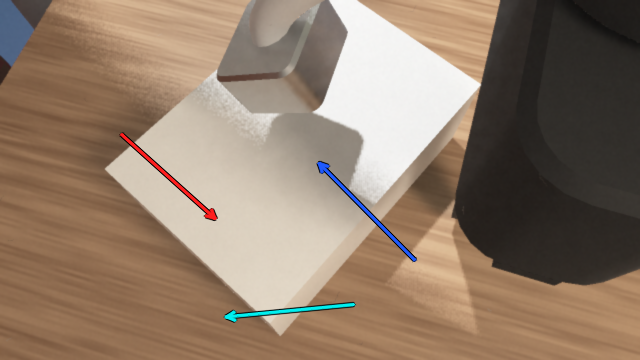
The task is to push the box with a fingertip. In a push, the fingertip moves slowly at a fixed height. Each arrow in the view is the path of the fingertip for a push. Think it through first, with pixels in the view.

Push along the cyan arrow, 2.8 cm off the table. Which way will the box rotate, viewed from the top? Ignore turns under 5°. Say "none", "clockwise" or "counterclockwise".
Center of mass: (301, 151)
Path: (353, 304) to (226, 316)
Looking along the push, its line passes 8.0 cm left of the center of mass.
Pushing on the left turns it clockwise.
Answer: clockwise
